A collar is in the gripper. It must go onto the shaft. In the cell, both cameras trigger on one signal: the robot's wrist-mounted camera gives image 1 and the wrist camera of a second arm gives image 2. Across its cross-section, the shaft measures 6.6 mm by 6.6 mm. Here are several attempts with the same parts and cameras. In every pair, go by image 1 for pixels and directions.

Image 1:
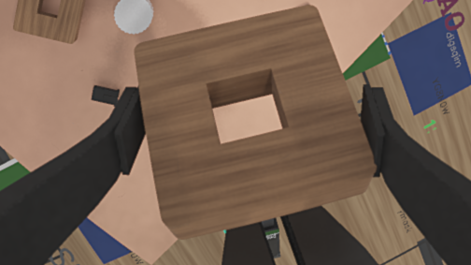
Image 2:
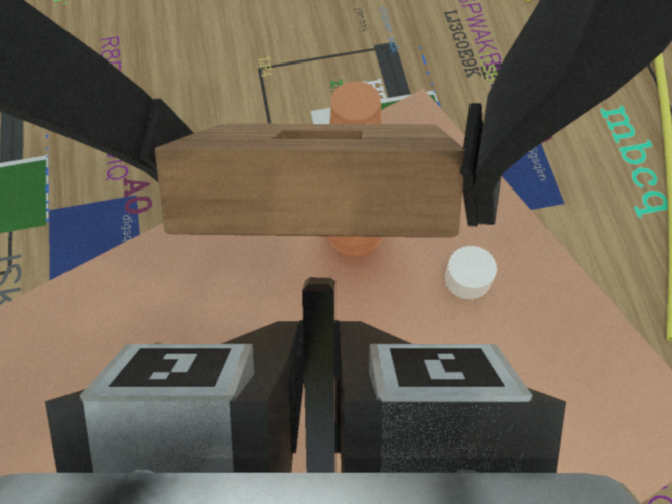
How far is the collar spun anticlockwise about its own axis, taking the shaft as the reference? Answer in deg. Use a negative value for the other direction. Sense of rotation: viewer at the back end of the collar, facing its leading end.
0

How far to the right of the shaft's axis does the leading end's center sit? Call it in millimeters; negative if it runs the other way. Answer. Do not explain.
0

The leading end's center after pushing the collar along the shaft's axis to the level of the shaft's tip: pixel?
(252, 149)

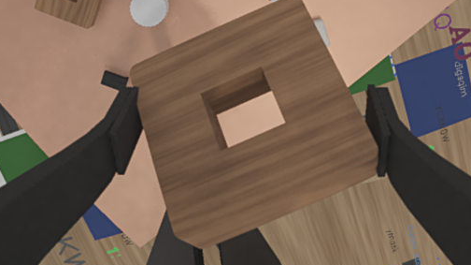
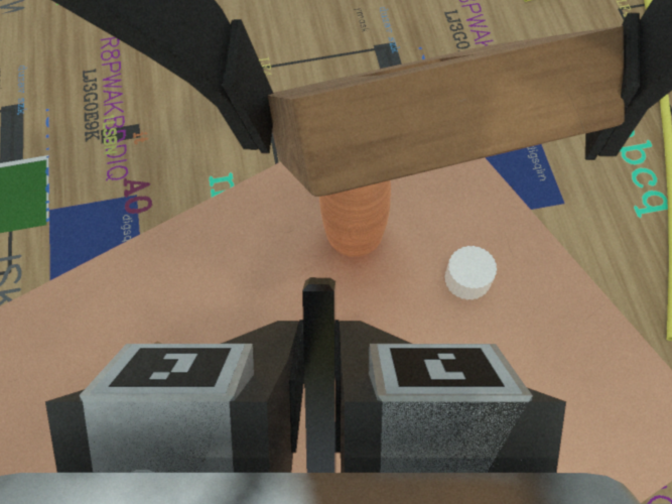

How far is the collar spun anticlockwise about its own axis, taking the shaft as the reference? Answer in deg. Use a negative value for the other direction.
14

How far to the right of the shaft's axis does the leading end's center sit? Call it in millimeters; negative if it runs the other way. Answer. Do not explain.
20

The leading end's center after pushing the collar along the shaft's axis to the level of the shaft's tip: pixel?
(259, 165)
